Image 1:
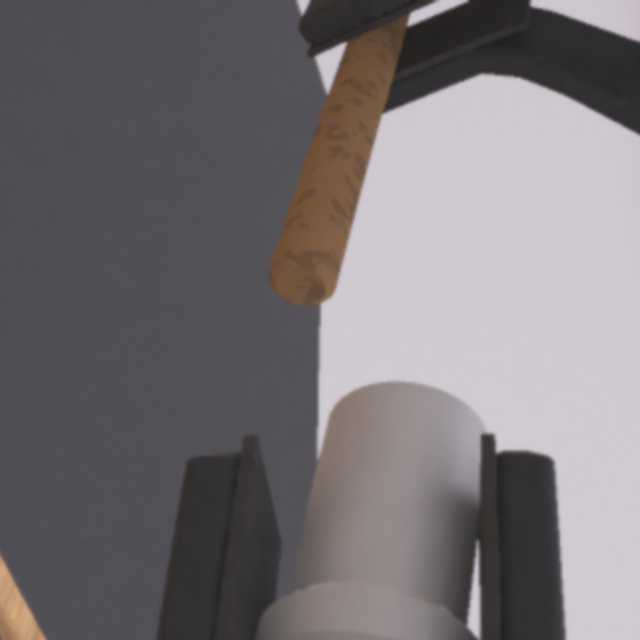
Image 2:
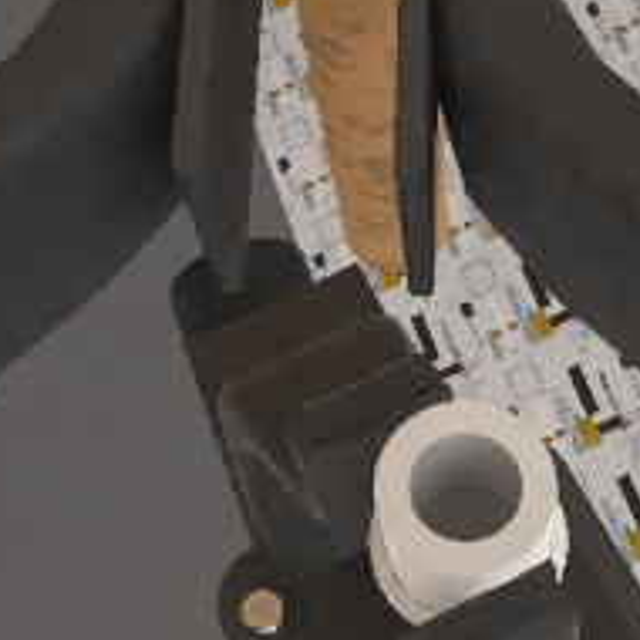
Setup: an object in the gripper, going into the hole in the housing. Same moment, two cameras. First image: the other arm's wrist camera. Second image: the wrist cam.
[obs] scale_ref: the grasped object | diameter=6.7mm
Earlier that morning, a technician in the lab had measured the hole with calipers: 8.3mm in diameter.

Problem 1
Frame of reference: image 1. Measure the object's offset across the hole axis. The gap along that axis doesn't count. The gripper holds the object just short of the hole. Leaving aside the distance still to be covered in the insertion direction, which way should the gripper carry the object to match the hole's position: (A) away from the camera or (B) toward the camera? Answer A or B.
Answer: B

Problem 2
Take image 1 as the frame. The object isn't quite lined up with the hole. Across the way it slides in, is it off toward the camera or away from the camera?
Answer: away

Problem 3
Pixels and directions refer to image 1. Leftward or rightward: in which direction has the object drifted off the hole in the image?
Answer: Leftward
